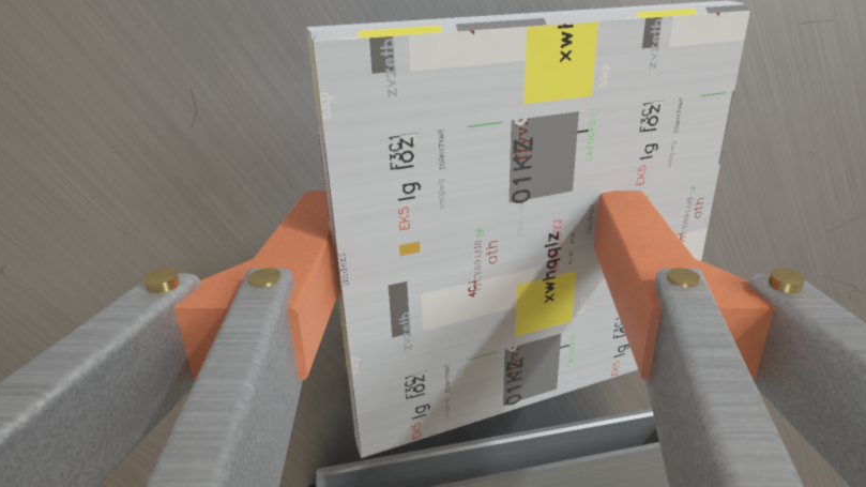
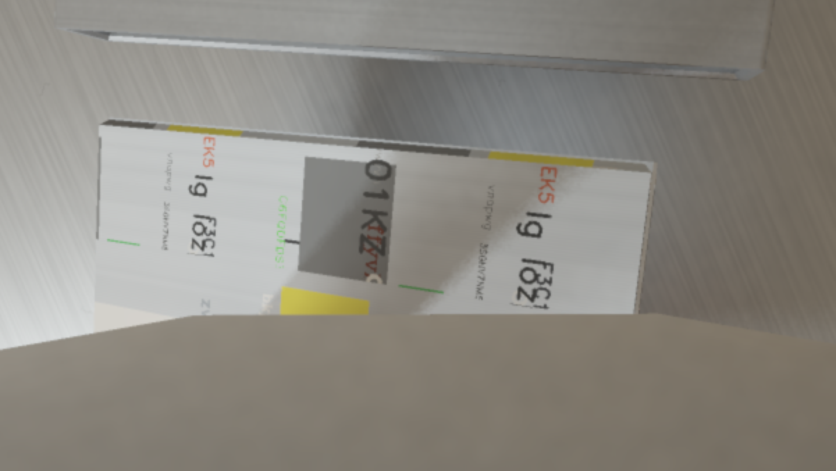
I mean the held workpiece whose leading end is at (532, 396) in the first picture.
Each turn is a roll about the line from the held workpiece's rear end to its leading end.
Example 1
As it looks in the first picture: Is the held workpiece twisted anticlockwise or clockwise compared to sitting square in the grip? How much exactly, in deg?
Anticlockwise, 23°

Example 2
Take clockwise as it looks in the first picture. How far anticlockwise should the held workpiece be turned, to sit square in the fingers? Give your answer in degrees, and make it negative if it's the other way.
-23

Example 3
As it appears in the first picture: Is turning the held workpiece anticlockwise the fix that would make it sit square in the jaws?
No

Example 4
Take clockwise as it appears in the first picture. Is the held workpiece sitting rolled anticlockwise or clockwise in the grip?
Anticlockwise
